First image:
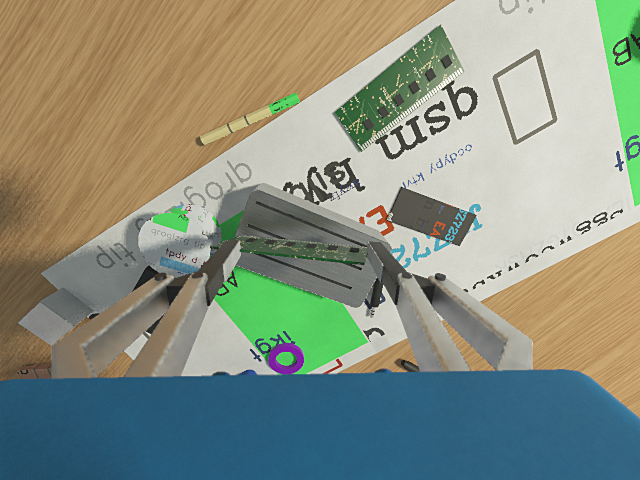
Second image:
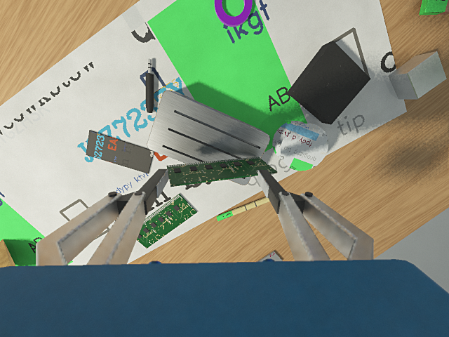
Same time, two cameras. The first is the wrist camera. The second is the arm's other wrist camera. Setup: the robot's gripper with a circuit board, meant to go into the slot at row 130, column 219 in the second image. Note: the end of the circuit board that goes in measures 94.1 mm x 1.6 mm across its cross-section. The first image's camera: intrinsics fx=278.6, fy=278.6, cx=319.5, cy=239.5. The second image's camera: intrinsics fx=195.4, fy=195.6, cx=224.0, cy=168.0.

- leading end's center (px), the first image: [301, 241]
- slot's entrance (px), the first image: [297, 268]
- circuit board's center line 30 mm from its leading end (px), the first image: [286, 252]
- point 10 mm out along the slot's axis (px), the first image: [297, 274]
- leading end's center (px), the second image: [215, 161]
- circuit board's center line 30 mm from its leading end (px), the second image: [226, 175]
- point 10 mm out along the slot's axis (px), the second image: [219, 131]
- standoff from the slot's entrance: 0.0158 m
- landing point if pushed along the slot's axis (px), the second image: [215, 156]
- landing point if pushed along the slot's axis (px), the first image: [301, 234]
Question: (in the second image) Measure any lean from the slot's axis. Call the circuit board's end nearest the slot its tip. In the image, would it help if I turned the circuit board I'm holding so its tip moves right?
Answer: Yes
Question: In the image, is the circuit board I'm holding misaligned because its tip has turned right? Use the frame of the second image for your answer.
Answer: No
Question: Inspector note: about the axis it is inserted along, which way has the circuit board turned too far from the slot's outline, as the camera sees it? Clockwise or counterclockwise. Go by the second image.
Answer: counterclockwise
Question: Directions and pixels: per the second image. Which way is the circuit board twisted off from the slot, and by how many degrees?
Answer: Counterclockwise, 22°
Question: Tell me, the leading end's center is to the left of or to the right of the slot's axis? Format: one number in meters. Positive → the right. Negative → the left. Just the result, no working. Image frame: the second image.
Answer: -0.0037
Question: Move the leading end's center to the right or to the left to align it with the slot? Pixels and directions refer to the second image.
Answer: right
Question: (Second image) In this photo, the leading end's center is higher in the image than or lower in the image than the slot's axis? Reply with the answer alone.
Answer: lower
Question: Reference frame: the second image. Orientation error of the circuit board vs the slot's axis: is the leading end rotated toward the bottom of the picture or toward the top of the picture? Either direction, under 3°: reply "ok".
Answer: up
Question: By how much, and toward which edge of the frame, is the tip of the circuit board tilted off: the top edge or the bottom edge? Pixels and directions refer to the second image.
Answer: 7° toward the top edge
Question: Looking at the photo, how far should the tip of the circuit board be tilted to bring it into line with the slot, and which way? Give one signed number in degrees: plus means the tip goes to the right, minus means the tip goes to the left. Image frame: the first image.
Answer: -17°
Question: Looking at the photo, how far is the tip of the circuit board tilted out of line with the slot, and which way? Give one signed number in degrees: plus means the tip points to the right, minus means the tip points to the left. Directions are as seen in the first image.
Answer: 17°
